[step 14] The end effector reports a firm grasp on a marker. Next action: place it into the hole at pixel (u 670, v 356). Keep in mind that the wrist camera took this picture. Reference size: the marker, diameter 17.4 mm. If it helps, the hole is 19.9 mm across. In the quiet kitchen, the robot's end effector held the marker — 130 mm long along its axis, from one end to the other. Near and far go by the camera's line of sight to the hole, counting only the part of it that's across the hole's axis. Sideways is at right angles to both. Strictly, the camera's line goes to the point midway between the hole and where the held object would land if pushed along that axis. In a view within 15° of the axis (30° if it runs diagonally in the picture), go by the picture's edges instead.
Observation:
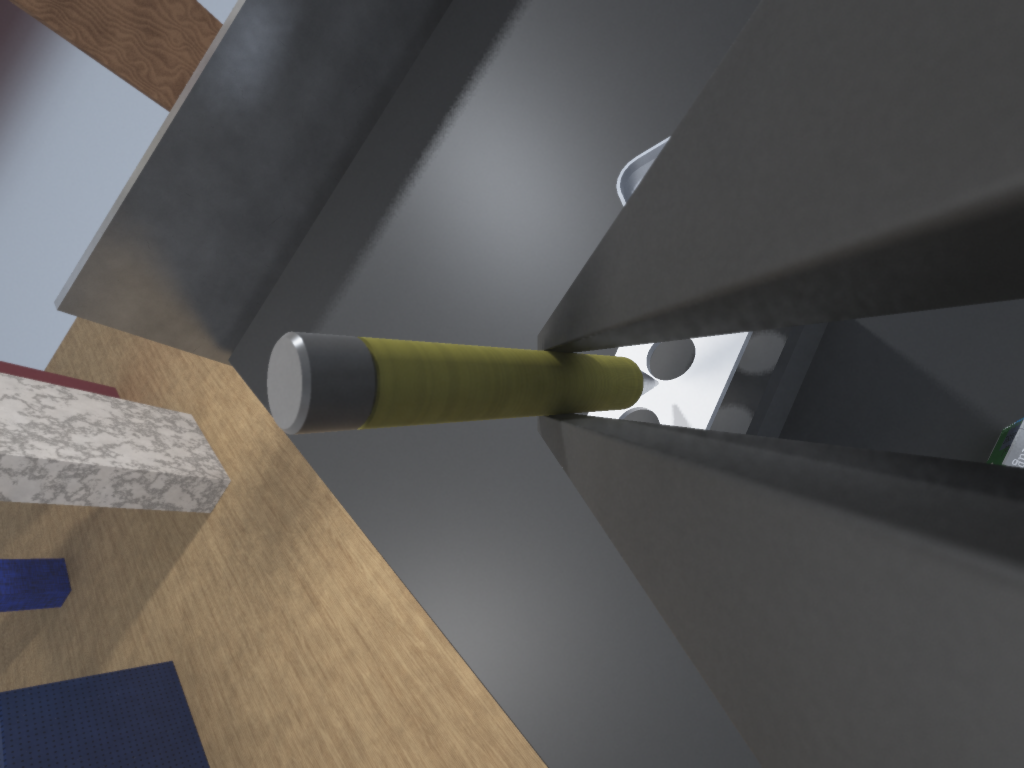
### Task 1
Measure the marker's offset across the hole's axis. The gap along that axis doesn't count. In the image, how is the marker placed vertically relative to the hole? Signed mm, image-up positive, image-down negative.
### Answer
-10.7 mm
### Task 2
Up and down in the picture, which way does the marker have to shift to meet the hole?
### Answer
Up
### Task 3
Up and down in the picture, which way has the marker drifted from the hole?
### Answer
Down
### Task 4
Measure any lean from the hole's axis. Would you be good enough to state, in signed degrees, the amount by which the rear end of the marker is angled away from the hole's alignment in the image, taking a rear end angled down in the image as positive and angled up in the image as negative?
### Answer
+16.2°
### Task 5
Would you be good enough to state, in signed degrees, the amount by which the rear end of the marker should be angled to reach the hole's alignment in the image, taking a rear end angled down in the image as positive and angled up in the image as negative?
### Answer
-16.2°
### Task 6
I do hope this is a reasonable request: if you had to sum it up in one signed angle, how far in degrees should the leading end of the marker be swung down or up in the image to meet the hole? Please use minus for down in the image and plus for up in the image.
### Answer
-16.2°
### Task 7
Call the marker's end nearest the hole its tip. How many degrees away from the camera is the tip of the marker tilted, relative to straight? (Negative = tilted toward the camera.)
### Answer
13.1°
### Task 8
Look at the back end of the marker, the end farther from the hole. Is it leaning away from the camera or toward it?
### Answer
Toward it
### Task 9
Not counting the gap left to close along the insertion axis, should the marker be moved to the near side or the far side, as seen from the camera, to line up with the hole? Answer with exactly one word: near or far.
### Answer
far
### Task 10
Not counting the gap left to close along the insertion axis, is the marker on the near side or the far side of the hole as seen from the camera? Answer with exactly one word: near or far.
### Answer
near
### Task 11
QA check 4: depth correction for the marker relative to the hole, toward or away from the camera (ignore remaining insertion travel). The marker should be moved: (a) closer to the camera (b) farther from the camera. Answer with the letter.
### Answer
b
